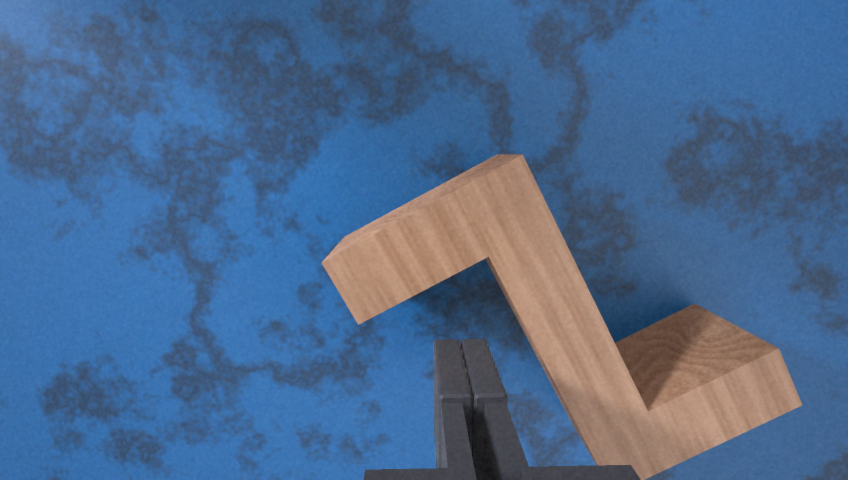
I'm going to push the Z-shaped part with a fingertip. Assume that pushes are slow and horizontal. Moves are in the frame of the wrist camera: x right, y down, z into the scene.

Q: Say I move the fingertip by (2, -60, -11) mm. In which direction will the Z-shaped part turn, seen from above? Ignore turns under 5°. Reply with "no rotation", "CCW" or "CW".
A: CW

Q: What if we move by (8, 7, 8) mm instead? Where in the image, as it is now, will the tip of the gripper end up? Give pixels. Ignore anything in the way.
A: (488, 404)

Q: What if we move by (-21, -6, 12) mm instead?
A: (378, 351)

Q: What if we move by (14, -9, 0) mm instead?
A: (516, 352)

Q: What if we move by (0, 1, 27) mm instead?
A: (452, 362)

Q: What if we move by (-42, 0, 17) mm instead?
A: (307, 367)
